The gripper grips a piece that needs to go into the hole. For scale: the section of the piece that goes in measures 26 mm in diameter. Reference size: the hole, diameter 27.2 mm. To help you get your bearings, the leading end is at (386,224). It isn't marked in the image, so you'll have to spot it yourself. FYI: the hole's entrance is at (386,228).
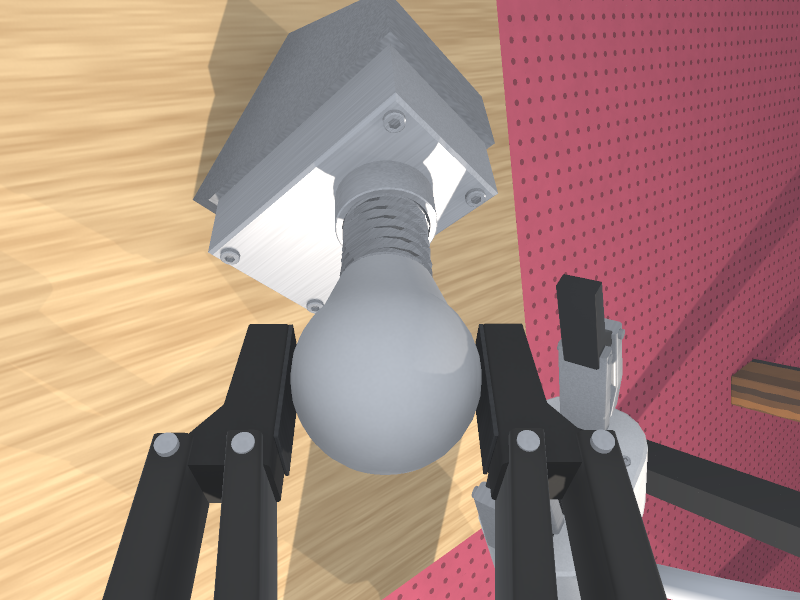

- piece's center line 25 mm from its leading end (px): (386,285)
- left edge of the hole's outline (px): (342,231)
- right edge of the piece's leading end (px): (425,223)
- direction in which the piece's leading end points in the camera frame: [-0.02, -0.75, 0.66]
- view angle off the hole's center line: 43 deg
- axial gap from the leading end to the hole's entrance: 2.4 mm
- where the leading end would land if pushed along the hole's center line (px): (385,219)
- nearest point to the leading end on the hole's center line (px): (386,234)
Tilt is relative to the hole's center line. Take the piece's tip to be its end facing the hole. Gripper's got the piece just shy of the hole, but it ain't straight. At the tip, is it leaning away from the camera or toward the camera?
Away
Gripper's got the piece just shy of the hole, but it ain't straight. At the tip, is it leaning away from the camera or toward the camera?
Away
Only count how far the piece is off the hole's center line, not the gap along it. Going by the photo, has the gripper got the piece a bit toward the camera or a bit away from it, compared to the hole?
A bit toward the camera, 3.9 mm.
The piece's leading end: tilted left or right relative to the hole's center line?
right
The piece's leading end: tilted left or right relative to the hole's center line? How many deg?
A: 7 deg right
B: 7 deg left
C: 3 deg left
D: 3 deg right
D
